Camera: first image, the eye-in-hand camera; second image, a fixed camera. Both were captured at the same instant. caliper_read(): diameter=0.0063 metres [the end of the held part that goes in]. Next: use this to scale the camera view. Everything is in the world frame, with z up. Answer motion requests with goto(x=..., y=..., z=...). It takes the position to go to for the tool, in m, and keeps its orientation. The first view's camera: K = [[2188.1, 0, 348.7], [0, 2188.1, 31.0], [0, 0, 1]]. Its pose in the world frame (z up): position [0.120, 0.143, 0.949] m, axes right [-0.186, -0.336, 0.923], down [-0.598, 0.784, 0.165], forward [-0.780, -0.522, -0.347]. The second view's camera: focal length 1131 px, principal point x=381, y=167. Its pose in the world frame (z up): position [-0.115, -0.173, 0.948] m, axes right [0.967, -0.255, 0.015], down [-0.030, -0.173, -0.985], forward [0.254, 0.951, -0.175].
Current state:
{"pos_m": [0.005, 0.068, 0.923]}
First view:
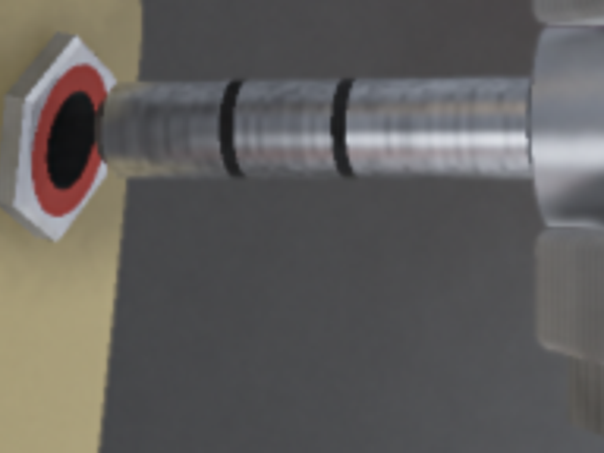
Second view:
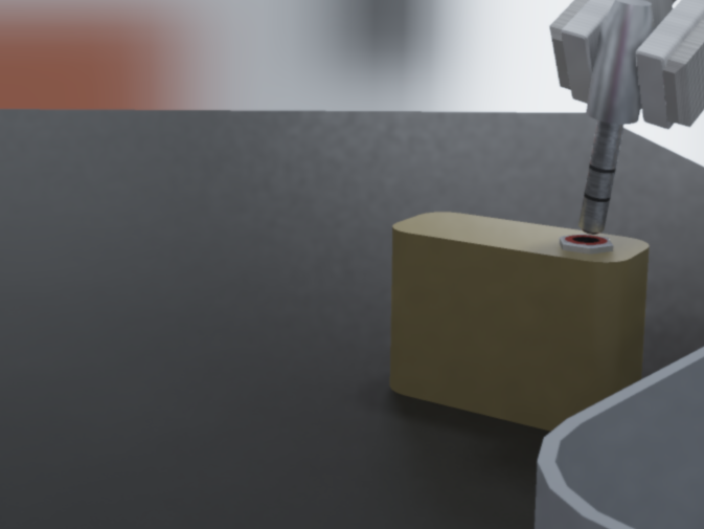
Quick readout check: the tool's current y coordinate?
0.068 m
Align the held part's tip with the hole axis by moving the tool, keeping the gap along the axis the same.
goto(x=0.004, y=0.069, z=0.923)
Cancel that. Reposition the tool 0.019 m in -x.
goto(x=-0.014, y=0.068, z=0.923)
